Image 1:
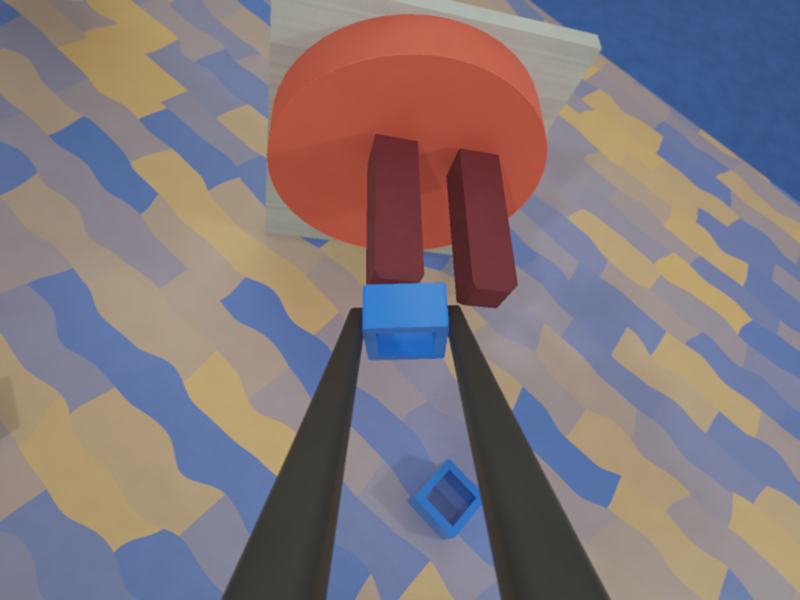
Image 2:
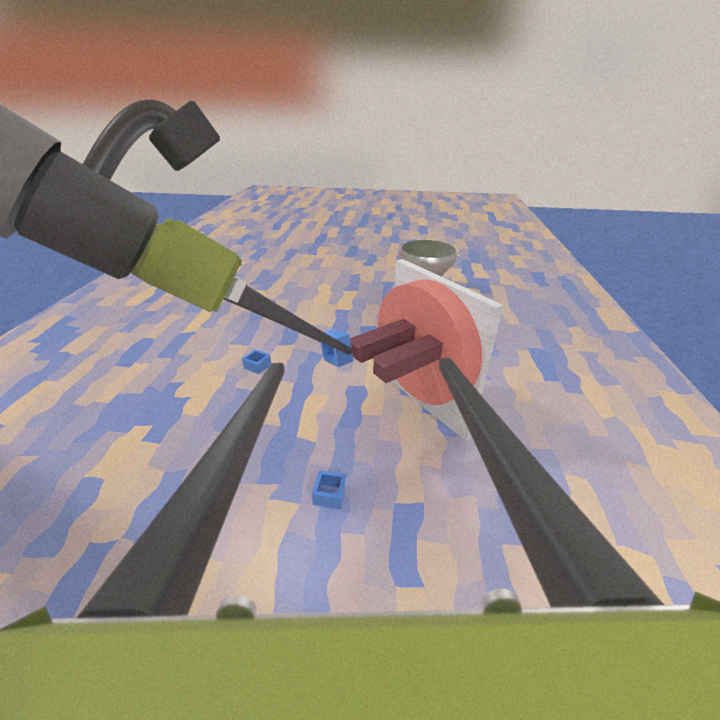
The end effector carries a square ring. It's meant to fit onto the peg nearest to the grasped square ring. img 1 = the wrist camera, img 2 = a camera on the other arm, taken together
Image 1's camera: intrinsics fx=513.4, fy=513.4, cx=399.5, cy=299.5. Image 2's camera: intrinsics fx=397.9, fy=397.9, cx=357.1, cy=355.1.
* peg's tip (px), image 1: (394,289)
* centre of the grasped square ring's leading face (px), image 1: (404,302)
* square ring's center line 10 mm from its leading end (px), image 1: (405,331)
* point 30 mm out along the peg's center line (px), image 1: (395,371)
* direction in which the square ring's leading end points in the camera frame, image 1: [-0.02, -0.88, 0.47]
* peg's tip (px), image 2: (353,351)
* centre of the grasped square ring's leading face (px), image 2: (343,344)
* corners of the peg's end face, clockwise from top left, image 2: (349,341), (358,348), (357,361), (349,354)
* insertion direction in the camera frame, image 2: [0.81, -0.32, 0.48]
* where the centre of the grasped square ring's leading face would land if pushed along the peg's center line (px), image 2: (354,340)
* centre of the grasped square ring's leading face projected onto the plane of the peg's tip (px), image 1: (403,273)

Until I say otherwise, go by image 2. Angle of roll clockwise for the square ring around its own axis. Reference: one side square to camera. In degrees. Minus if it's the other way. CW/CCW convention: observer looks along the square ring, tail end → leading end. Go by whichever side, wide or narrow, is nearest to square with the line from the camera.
22

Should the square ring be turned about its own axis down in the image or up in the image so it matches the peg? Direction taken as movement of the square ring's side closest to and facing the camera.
down

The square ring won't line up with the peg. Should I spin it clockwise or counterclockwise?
Spin it 15° clockwise.

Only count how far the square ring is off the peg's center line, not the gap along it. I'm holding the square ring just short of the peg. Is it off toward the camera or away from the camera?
It's off toward the camera.

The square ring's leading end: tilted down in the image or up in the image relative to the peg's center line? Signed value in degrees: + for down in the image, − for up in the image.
0
